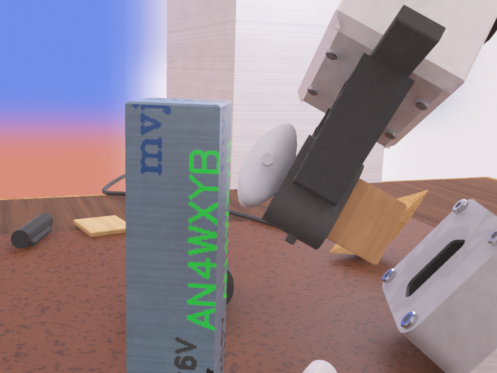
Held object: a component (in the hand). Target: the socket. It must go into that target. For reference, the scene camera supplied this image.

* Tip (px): (390,236)
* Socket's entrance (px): (433,266)
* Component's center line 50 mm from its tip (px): (274,170)
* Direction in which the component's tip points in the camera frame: [0.87, 0.49, -0.03]
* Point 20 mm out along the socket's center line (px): (394,231)
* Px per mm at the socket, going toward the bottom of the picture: 2.7
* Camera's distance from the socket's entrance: 23.6 cm
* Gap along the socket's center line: 19.4 mm
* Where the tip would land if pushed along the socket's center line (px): (427,269)
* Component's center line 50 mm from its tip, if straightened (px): (292,146)
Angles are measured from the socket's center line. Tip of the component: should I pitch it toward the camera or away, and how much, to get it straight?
Away, 4.2°
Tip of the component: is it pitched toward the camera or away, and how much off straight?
Toward, 4.2°
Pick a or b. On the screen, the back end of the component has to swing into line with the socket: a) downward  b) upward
b
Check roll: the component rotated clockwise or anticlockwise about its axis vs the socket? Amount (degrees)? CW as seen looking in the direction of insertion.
Anticlockwise, 20.1°
